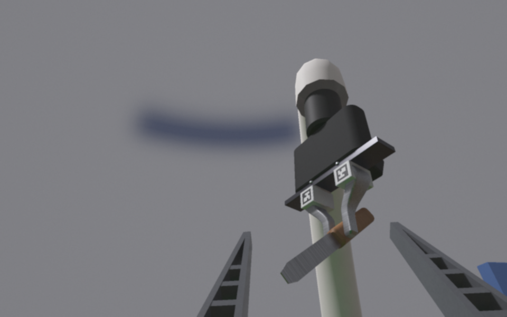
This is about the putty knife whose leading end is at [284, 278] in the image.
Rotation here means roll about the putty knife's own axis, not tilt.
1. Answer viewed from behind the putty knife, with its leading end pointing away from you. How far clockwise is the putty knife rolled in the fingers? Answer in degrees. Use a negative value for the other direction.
10.7

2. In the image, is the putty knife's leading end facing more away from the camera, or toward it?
Toward

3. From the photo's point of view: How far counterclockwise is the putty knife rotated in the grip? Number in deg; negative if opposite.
10.7
